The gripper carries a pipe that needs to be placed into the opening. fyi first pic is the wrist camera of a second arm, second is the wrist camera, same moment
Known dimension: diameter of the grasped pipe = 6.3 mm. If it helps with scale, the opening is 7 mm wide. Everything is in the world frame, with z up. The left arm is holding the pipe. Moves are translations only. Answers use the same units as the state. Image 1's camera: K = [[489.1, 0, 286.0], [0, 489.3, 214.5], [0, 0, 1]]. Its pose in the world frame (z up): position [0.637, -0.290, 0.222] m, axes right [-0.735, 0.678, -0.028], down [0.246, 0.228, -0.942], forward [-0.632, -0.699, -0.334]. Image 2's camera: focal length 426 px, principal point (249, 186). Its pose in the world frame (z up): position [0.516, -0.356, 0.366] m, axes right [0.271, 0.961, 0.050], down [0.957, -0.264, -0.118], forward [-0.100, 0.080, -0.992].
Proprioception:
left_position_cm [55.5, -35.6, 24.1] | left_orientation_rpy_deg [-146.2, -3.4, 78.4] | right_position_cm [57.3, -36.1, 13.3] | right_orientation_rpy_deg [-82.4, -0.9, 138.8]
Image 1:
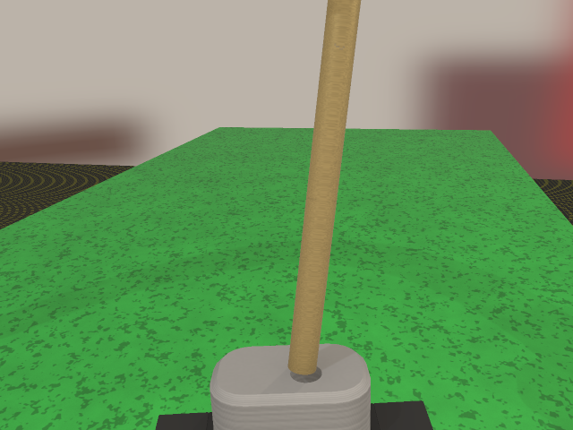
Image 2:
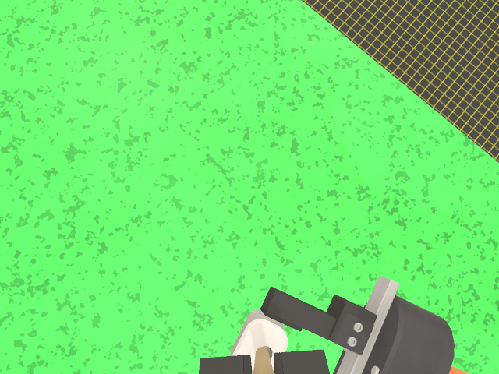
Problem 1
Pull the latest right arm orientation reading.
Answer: [-82.4, -0.9, 138.8]

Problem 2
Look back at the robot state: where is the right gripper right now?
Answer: [57.3, -36.1, 13.3]

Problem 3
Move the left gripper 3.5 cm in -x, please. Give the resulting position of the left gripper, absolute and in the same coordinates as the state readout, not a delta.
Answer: [52.0, -35.6, 24.1]

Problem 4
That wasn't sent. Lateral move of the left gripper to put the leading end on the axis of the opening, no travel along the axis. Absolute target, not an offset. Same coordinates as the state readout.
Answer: [55.5, -35.4, 24.1]
